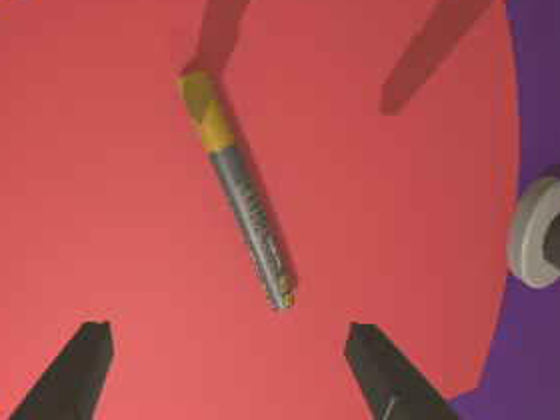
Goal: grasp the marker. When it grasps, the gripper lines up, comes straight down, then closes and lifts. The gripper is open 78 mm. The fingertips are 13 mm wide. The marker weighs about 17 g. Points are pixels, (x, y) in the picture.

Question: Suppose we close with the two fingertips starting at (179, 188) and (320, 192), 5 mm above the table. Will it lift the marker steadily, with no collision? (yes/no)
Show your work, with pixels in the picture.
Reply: Way in: clear.
The fingers overlap it by 11 mm from their tips.
Width at the pads: 22 mm
Once gripped, the pads press on it head-on.
Weight: about 17 g
Center of mass: (242, 198), 4 mm horizontally from the middle of where it's gripped
The pads can hold that.
Answer: yes
